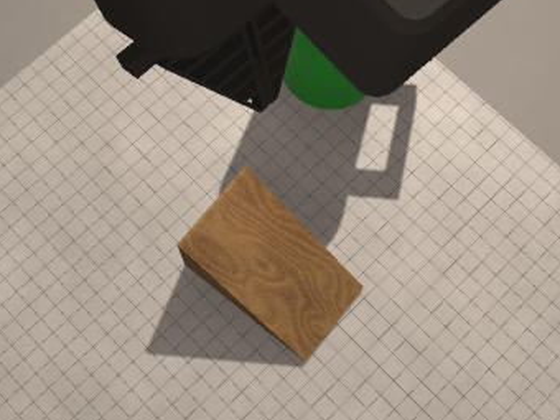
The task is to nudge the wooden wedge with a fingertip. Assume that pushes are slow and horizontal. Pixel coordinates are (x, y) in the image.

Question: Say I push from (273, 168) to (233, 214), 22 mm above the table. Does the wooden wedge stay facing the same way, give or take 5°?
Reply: No
